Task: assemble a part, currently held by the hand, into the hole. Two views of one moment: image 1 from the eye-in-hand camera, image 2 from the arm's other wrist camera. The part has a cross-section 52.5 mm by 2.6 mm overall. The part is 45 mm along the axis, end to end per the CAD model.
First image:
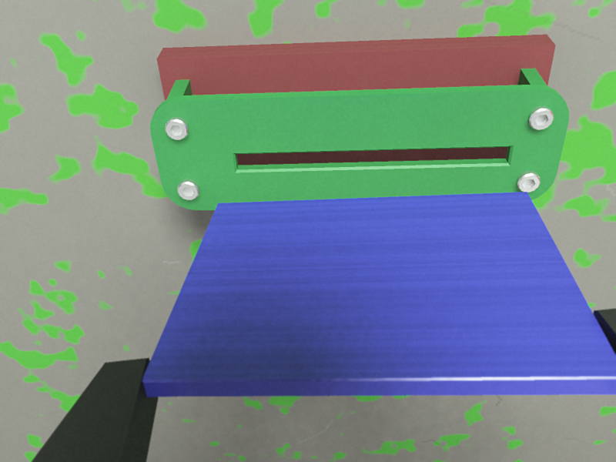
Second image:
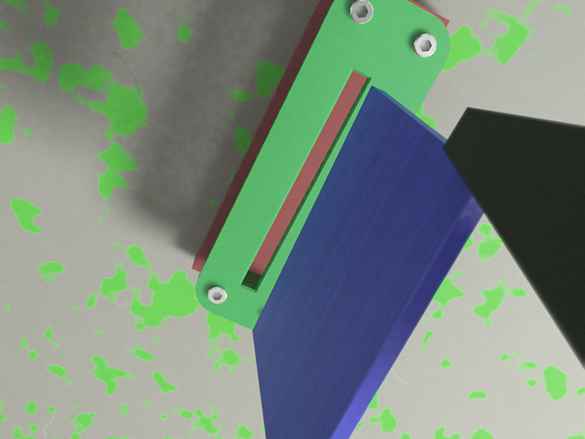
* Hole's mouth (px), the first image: (371, 159)
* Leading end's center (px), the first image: (368, 203)
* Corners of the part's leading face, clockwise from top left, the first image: (218, 202), (526, 191), (525, 204), (220, 215)
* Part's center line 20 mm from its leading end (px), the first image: (371, 266)
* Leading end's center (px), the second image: (313, 219)
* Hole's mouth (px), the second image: (300, 189)
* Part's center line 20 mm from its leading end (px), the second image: (334, 271)
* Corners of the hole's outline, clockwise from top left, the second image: (353, 70), (369, 78), (254, 291), (240, 284)
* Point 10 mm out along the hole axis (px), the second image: (300, 206)
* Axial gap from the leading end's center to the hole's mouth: 17.9 mm
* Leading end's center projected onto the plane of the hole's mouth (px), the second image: (310, 186)
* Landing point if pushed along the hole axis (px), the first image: (364, 152)

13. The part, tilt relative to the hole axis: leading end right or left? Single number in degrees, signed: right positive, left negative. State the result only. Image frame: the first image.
1

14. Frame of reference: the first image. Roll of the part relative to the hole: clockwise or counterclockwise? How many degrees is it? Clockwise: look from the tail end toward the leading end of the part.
2 degrees counterclockwise

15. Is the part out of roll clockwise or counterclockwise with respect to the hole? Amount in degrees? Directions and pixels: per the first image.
2 degrees counterclockwise

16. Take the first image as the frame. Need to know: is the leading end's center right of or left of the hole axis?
Left

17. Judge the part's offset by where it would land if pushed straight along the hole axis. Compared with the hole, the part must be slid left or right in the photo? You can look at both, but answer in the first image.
Right

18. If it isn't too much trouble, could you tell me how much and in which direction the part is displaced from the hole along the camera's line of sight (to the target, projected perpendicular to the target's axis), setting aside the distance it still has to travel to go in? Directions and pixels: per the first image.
1.9 mm toward the camera

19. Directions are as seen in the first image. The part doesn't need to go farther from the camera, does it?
Yes, it does.

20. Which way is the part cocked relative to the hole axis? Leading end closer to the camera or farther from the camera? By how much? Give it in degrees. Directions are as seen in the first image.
8 degrees farther

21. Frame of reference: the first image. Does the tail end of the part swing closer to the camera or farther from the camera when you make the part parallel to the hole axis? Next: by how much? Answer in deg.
8 degrees farther

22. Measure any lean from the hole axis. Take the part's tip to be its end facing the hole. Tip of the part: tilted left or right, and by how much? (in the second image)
Left by 8°

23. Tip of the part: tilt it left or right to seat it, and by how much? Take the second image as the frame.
Right by 8°
